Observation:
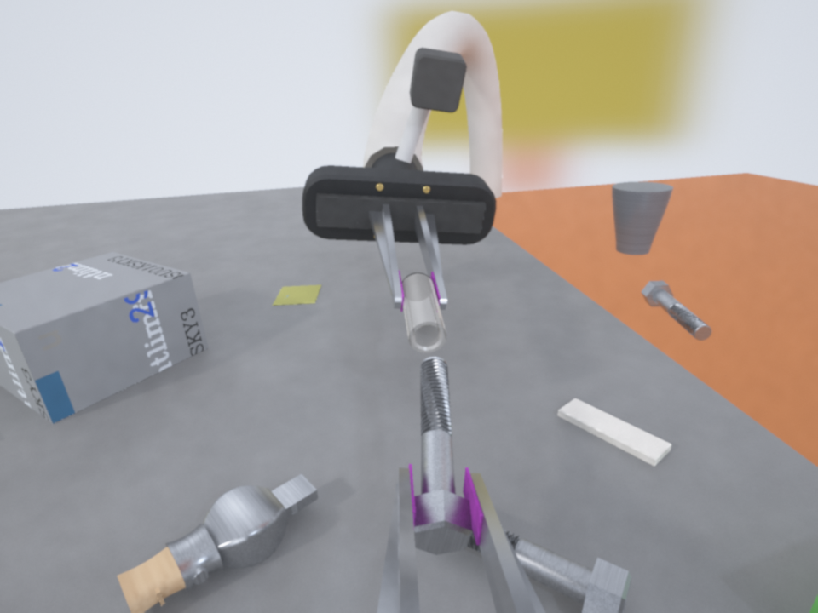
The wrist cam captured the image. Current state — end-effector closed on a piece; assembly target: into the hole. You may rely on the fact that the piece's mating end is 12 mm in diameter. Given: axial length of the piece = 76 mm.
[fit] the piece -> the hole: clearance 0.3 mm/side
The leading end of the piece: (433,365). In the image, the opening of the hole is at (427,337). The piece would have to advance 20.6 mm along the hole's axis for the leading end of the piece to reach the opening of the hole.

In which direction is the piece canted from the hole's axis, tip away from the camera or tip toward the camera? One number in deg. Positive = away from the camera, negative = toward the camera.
-5

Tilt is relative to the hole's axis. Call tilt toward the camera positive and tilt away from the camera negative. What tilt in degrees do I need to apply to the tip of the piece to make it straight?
-5°

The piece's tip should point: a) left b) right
a

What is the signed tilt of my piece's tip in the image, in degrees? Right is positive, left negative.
7°

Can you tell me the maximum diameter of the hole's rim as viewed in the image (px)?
27 px

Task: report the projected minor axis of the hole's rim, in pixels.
21 px

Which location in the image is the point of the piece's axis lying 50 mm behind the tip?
(437,467)

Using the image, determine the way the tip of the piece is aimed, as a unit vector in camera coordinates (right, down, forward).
[0.02, -0.63, 0.78]

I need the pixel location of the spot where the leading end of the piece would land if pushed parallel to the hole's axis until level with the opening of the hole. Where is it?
(427,337)
